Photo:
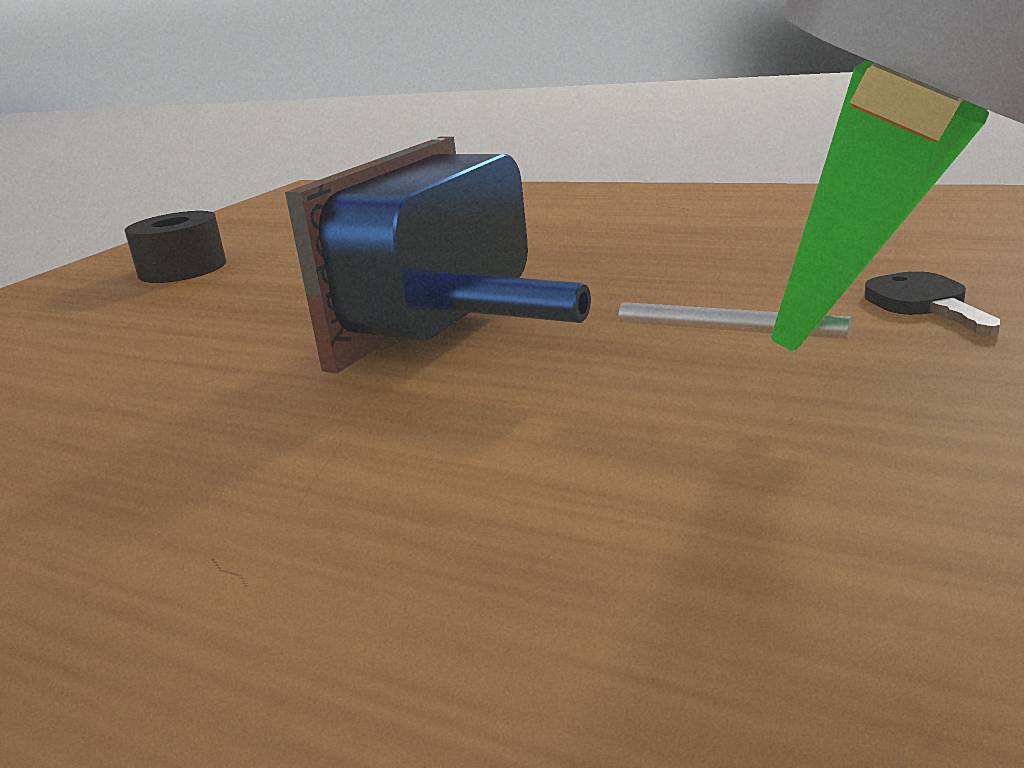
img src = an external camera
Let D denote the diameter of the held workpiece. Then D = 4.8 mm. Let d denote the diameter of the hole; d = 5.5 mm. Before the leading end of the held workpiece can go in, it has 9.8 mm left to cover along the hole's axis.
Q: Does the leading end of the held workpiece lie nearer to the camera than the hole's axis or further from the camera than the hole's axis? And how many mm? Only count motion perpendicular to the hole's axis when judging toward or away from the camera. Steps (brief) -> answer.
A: Tip at (622, 312), hole at (583, 303)
Gap along the axis ≈ 9.8 mm
Pushed straight in, it lands at (585, 308)
Its miss has a component of 2.7 px further from the camera
Scale that way ≈ 1.71 px/mm
Offset = 2.7 / 1.71 = 1.6 mm
Answer: 1.6 mm further
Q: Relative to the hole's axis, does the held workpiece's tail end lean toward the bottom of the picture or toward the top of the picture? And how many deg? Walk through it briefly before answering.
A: Tip at (622, 312)
50 mm back along its center line: (842, 327)
If it were straight, that would be at (842, 331)
The difference has a component of 4.0 px toward the top of the picture
At about 4.75 px/mm, that's 4.0 / 4.75 = 0.8 mm
Its tail end leans asin(0.8 / 50) = 1° that way, so its tip points toward the bottom of the picture
Answer: 1 degree up
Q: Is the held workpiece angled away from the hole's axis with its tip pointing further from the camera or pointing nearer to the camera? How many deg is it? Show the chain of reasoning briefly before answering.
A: If it were straight, the held workpiece would be seen about 68° from end-on
It's seen about 67° from end-on
Its tail end leans 68 - 67 = 1° nearer to the camera, so its tip points further from the camera
Answer: 1 degree further
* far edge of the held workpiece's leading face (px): (626, 312)
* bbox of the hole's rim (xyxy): [578, 291, 587, 314]
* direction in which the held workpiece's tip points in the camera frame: [-0.87, -0.10, 0.49]
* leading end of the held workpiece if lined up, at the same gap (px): (620, 306)
